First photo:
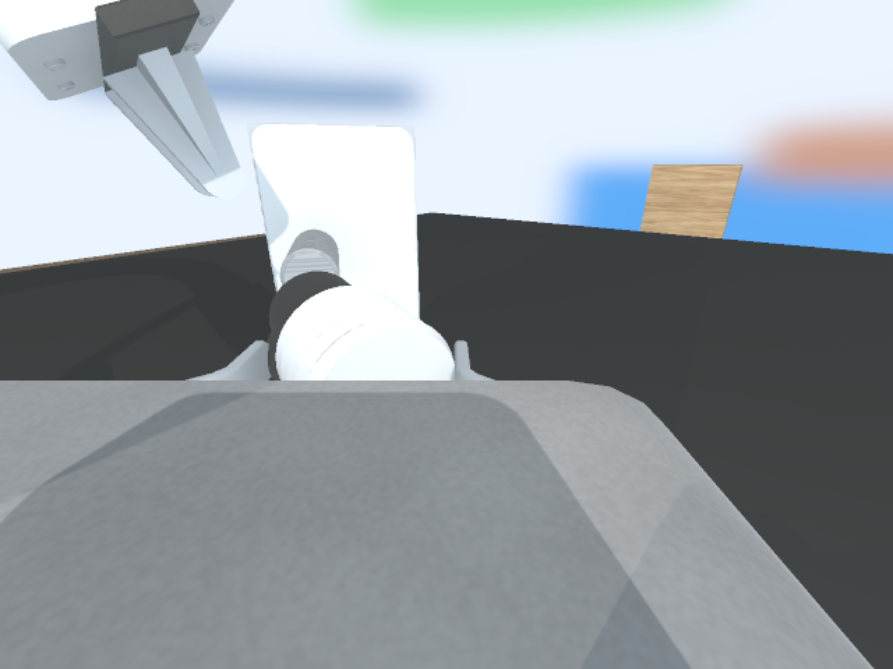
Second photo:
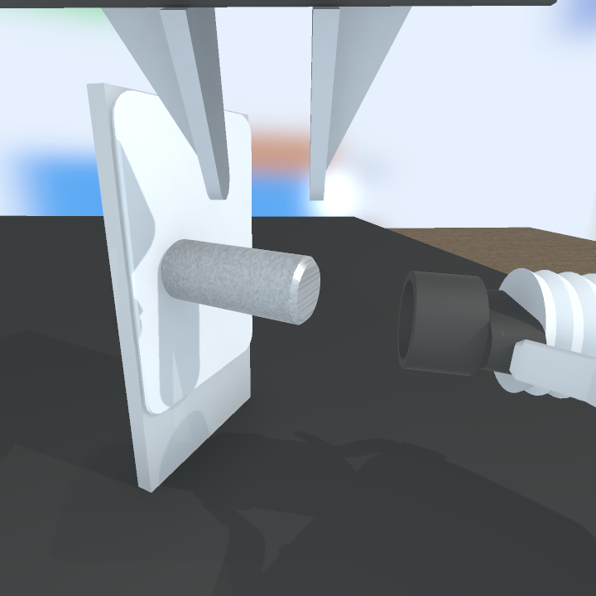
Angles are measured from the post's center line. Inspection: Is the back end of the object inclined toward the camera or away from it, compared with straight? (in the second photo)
The back end is inclined 16° away from the camera.
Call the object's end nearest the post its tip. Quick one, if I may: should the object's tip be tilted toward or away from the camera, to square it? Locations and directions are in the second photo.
Away
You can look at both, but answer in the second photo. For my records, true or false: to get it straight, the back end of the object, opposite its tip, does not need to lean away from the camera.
True
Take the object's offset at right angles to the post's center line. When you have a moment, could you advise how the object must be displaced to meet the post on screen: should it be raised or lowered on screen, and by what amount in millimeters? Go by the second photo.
Raised, 3.5 mm
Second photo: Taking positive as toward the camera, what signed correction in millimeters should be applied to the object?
+5.1 mm
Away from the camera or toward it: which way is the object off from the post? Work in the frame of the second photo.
away
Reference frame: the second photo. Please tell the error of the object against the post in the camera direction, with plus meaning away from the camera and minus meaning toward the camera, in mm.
+5.1 mm
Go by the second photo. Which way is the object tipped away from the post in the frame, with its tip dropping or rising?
dropping
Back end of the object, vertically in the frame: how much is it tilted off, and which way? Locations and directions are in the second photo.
5°, up
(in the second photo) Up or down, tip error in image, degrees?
Down 5°
